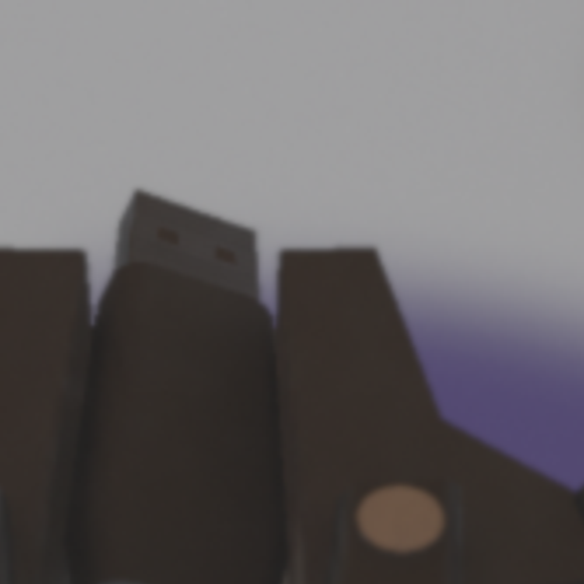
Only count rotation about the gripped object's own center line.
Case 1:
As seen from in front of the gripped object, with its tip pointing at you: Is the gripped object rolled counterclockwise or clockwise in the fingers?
counterclockwise
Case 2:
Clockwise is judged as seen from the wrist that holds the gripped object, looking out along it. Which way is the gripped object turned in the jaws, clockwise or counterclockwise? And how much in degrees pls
24° clockwise
